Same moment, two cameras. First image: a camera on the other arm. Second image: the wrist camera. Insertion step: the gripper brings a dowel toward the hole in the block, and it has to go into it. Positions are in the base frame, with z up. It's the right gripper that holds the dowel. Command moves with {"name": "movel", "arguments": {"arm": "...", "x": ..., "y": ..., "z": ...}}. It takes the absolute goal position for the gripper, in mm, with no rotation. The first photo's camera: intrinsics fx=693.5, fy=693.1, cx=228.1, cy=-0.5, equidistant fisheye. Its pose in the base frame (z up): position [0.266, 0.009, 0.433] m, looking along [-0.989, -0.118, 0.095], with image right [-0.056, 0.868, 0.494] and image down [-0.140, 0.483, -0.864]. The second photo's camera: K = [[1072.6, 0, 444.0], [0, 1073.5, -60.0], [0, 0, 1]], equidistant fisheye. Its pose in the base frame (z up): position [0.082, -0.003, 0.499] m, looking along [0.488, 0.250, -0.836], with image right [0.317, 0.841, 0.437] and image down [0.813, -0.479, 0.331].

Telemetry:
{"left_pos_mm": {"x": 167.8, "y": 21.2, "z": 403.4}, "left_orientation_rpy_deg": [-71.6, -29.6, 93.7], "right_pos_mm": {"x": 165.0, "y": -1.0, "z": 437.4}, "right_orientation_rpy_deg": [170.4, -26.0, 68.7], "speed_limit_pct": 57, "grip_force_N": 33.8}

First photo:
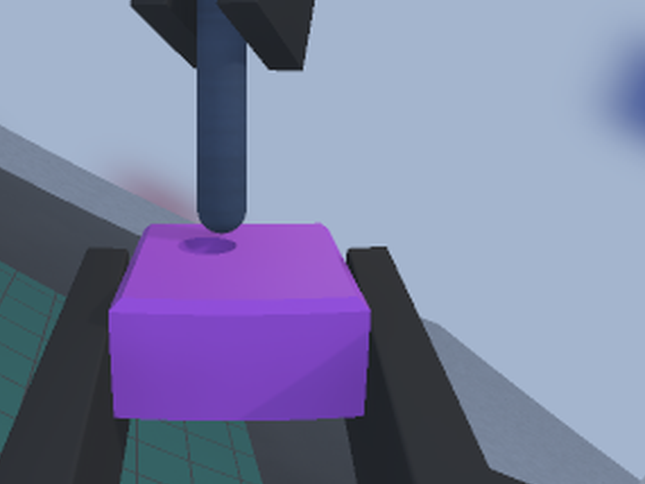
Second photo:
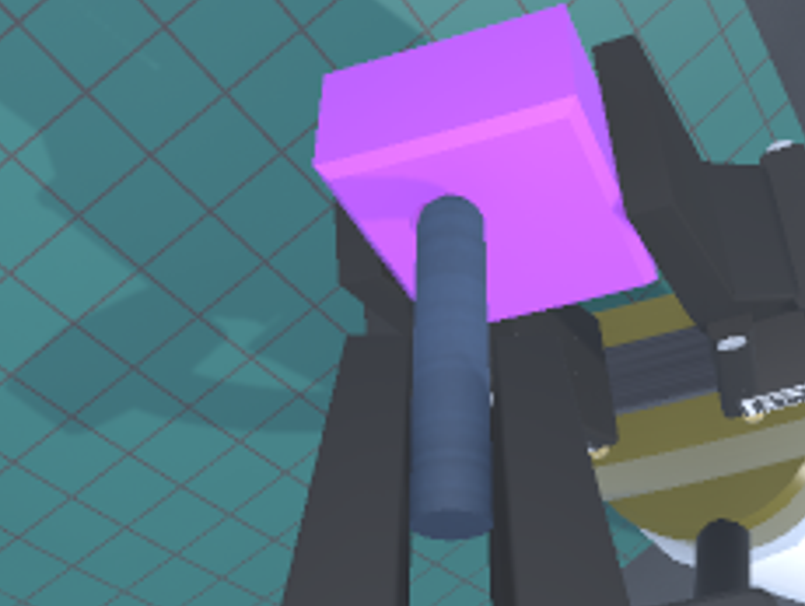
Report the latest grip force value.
33.8 N

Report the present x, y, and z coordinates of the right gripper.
{"x": 165.0, "y": -1.0, "z": 437.4}
